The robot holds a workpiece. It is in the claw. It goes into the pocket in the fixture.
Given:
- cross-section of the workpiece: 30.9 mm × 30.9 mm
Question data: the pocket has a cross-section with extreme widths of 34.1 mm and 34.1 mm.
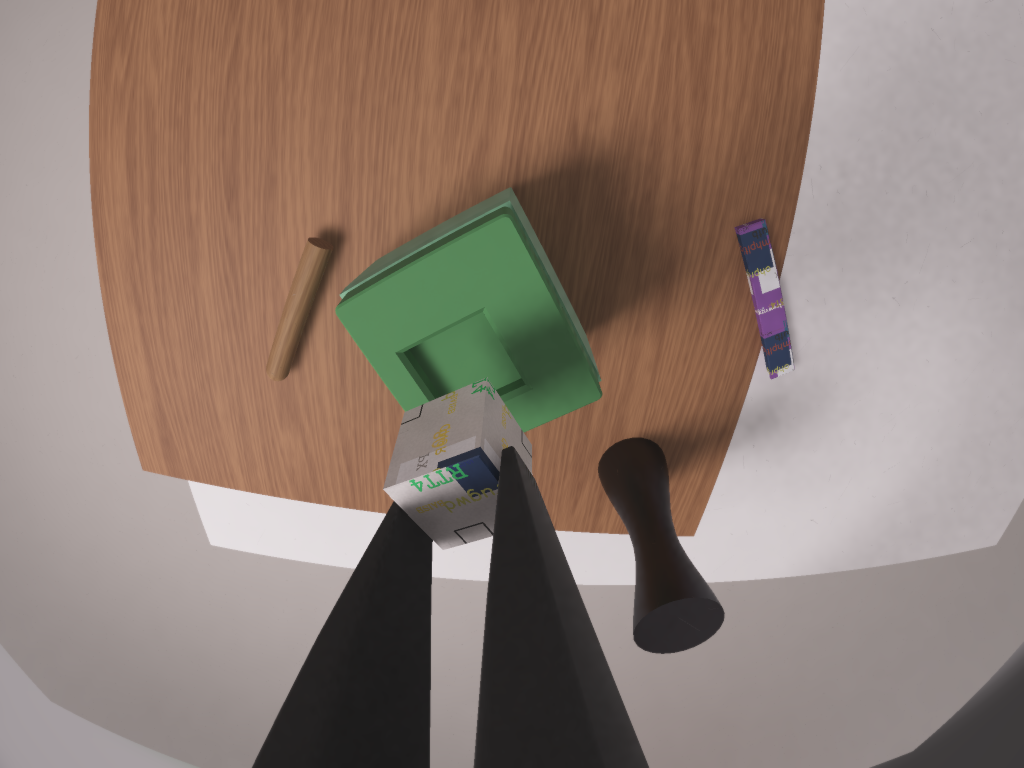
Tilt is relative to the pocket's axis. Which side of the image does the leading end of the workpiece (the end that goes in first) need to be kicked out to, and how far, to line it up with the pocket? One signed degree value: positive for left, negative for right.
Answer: 2°

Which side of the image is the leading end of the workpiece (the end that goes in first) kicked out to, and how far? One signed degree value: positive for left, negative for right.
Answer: -2°

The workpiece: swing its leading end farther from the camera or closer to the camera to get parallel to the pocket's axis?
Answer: Farther

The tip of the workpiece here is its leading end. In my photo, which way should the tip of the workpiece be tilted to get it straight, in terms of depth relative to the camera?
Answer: Away from the camera

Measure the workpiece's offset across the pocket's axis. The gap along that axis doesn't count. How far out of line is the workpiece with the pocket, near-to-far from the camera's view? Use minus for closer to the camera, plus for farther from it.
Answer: +4.7 mm

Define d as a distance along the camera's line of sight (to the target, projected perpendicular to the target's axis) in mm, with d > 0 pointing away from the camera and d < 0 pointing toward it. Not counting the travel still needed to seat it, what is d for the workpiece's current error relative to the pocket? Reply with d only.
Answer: 4.7
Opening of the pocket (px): (464, 371)
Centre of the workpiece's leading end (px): (469, 428)
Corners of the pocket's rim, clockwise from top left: (402, 354), (482, 313), (525, 387), (449, 422)
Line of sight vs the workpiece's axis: 41°
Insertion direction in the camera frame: [-0.02, -0.50, 0.87]
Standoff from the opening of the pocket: 30.0 mm
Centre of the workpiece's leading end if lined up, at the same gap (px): (459, 415)
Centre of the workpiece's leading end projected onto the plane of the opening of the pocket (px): (472, 382)
